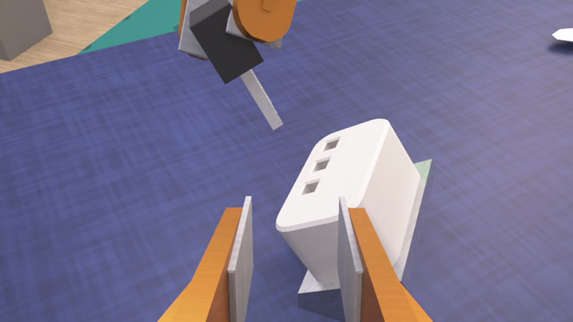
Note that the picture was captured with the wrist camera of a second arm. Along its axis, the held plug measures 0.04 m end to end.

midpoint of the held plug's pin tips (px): [271, 114]
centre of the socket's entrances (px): [320, 164]
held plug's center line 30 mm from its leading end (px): [224, 36]
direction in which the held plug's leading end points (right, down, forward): [0.48, 0.78, 0.40]
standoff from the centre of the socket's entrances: 24.0 mm
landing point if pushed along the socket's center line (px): [308, 168]
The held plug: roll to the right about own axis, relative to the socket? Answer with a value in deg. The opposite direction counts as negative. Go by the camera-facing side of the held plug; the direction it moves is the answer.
36
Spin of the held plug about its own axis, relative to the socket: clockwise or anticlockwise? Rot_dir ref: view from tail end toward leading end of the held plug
anticlockwise
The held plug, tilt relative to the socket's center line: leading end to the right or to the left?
left
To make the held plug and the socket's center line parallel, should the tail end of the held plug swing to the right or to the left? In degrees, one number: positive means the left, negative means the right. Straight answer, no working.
3
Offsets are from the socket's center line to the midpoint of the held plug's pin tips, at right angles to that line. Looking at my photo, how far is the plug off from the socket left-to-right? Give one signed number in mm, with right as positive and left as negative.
-4.0 mm
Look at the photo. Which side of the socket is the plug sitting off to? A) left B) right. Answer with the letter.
A
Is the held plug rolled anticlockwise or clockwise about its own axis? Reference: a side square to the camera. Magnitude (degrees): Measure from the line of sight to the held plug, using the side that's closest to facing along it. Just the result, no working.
clockwise, 1°
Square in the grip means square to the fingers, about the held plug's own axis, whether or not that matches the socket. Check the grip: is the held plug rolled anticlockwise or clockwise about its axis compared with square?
clockwise
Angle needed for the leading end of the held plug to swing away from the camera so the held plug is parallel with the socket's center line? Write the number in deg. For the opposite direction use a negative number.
-1
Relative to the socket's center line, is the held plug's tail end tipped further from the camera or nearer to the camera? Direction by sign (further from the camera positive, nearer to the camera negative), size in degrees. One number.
-1
